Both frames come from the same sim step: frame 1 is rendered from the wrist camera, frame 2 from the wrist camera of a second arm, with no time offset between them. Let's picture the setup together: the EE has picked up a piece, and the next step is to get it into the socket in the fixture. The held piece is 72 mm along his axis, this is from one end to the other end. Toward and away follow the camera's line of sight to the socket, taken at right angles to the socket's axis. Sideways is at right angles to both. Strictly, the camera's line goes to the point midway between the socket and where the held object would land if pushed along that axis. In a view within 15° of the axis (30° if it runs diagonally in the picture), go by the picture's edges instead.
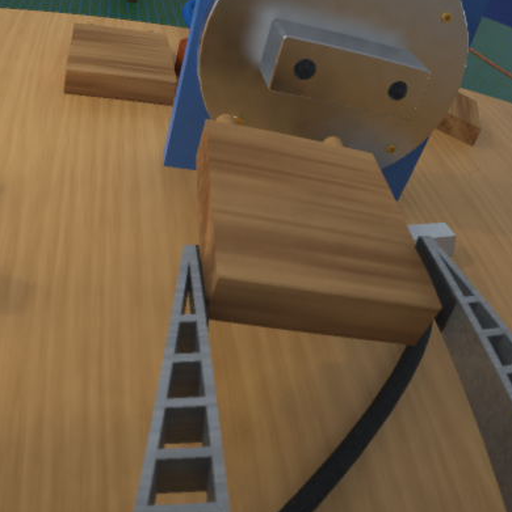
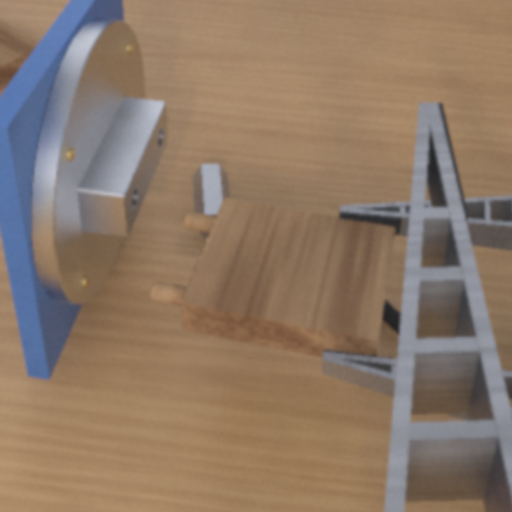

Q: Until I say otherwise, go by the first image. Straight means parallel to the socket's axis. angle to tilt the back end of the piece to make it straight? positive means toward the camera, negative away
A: -3°
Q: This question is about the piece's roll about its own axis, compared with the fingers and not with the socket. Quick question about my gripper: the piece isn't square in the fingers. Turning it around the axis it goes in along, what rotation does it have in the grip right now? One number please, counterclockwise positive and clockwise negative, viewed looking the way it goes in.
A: -11°
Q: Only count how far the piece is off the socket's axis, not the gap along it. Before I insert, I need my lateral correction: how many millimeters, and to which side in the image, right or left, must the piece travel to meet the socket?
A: 28 mm, right
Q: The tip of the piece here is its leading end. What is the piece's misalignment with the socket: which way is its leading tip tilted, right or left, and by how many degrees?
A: Right, 2 degrees
